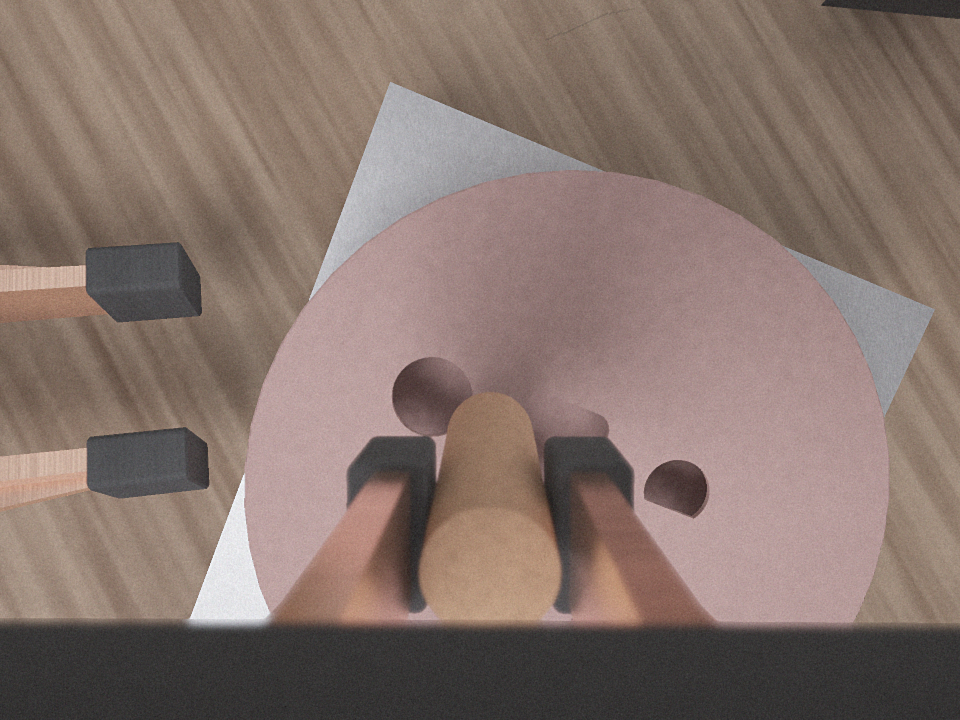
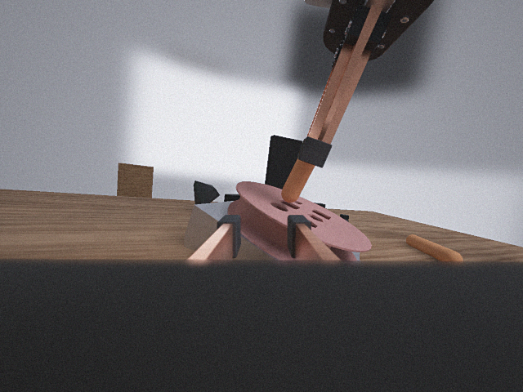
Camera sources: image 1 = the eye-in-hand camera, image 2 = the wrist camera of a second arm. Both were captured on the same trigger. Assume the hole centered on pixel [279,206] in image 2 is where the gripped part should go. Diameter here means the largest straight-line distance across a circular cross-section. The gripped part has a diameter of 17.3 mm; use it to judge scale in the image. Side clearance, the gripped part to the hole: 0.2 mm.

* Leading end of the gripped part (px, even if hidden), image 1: (490, 423)
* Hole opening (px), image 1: (432, 397)
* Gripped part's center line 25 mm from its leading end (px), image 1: (490, 459)
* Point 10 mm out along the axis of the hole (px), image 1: (430, 405)
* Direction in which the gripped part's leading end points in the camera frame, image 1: [0.01, -0.18, 0.98]
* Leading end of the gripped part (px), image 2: (286, 201)
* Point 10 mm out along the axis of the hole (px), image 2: (283, 196)
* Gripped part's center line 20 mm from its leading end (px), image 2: (295, 182)
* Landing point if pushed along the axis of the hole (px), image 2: (284, 205)
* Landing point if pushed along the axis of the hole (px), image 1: (489, 419)

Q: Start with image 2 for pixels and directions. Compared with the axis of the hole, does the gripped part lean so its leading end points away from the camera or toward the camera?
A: Away

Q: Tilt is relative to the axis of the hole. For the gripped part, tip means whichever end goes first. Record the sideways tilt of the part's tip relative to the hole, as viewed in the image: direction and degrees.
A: Left, 2.9°

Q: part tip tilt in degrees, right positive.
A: -2.9

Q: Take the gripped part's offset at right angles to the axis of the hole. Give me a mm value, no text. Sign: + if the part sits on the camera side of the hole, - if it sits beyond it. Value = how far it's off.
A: -12.8

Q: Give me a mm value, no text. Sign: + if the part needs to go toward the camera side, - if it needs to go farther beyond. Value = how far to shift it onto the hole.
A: 12.8

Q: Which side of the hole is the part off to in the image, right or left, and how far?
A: Right, 4.1 mm
